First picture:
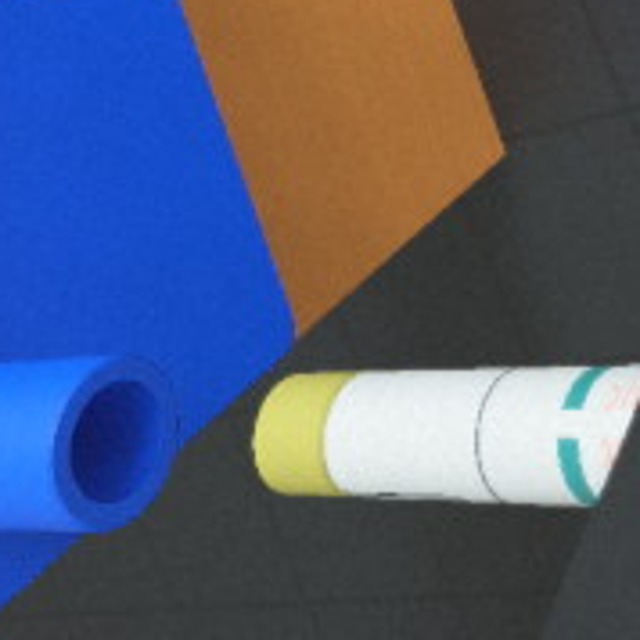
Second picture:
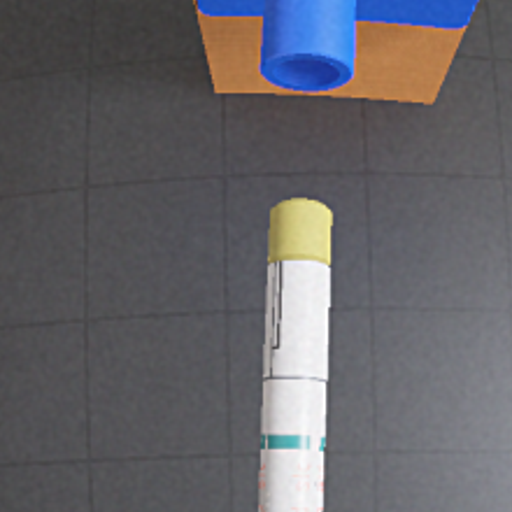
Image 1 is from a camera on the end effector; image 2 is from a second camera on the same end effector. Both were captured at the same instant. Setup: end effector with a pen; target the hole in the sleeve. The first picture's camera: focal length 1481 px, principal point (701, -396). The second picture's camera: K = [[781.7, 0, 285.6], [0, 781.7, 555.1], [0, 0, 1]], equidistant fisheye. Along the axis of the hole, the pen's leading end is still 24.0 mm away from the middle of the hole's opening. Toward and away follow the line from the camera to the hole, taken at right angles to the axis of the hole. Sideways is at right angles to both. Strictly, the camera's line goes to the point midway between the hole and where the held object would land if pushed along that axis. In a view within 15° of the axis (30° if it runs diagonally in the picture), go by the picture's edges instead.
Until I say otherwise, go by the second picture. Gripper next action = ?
Swing the pen's rear end 3 degrees farther from the camera, pivoting on its leading end. Then push it straight in.
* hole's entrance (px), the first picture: (117, 440)
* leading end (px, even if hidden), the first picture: (290, 432)
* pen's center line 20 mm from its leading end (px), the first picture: (446, 433)
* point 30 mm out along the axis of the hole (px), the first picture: (333, 433)
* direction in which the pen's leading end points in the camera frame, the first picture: [-0.80, 0.29, 0.52]
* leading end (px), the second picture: (300, 207)
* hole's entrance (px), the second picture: (306, 73)
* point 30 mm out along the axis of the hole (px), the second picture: (299, 242)
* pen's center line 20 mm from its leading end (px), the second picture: (296, 328)
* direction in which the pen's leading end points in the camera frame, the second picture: [0.04, -0.99, -0.10]
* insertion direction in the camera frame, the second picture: [0.04, -0.99, -0.15]
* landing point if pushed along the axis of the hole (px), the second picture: (306, 74)
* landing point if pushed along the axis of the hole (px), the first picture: (120, 438)
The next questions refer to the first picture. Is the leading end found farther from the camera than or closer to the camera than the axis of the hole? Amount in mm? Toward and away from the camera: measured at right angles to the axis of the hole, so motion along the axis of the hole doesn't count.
0 mm
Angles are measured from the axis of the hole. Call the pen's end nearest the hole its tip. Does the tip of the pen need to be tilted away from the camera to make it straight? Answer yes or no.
no
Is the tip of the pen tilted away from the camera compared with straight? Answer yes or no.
yes
